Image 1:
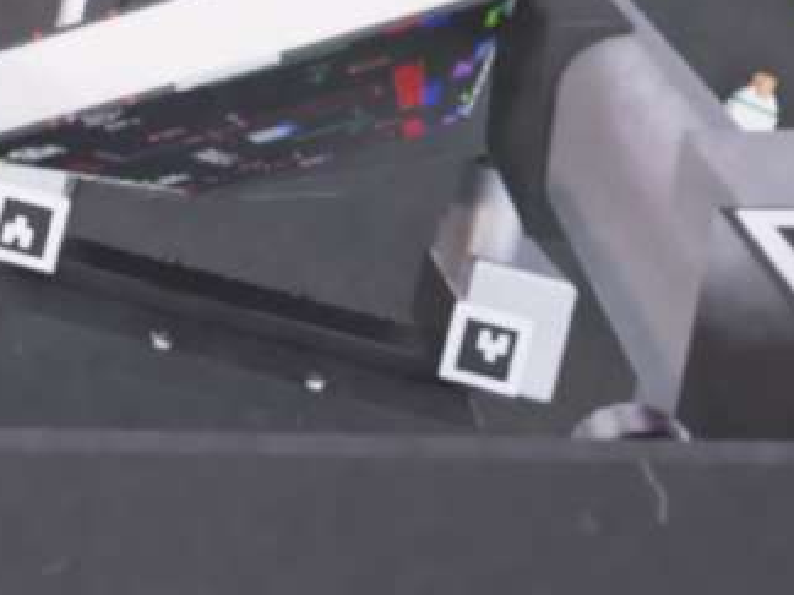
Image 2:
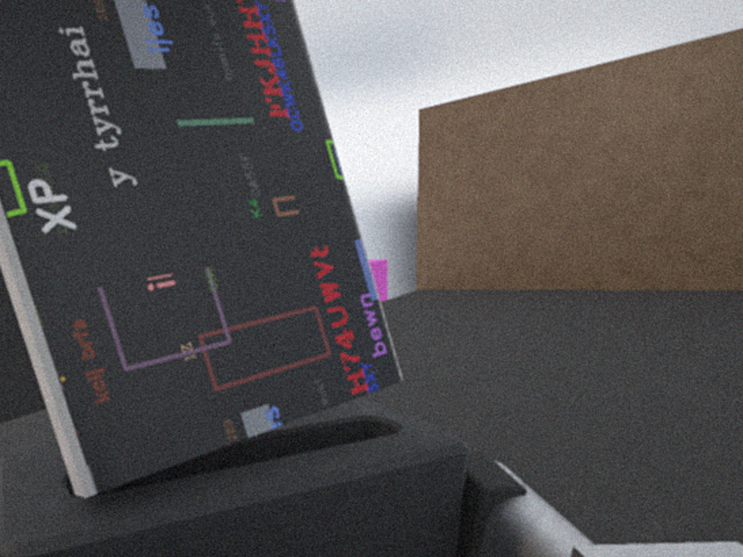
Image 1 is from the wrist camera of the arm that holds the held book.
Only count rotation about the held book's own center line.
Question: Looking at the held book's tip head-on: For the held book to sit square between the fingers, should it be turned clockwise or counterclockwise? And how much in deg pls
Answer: Counterclockwise, 14.0 degrees
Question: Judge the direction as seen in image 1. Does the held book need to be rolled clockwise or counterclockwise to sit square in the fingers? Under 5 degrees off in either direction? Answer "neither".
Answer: Clockwise
